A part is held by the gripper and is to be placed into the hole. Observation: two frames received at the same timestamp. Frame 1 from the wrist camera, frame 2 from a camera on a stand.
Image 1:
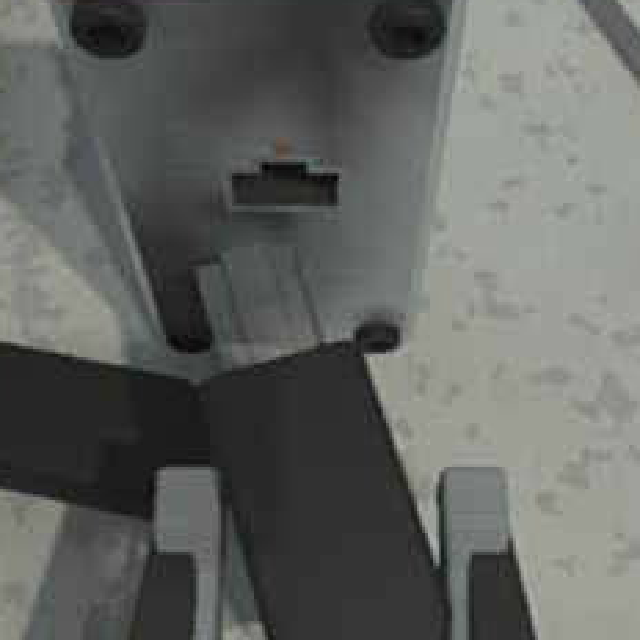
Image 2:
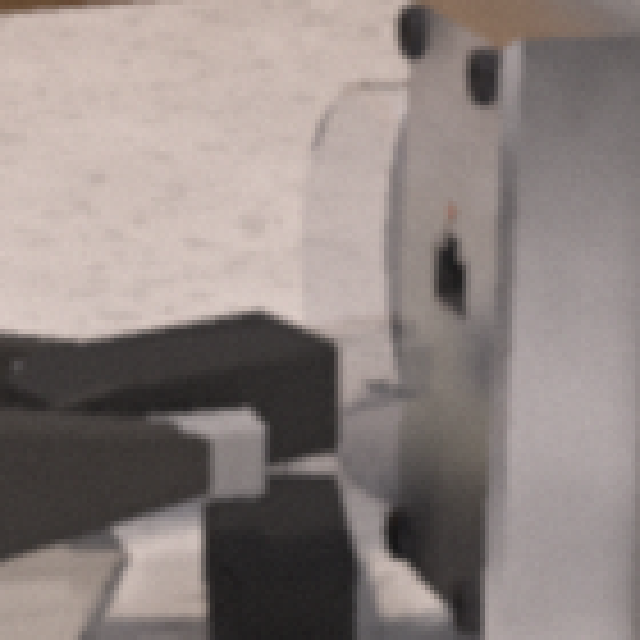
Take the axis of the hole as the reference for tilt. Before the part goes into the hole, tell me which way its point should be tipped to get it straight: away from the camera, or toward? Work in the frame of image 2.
Toward

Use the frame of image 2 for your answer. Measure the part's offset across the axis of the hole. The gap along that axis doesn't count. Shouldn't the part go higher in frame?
Yes

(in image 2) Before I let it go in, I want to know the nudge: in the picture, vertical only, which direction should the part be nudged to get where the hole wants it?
Up

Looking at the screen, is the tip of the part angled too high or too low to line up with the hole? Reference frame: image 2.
Too high

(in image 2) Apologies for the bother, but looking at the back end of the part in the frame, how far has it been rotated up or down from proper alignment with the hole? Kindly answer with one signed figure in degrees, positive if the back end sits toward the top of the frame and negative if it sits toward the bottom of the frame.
-6°

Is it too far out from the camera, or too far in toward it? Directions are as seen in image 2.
Too far out from the camera, 7.9 mm.

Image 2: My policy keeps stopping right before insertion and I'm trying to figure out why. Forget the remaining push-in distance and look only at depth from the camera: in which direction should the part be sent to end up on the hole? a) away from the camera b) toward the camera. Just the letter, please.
b

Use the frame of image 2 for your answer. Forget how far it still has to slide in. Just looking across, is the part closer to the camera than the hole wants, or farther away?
farther away
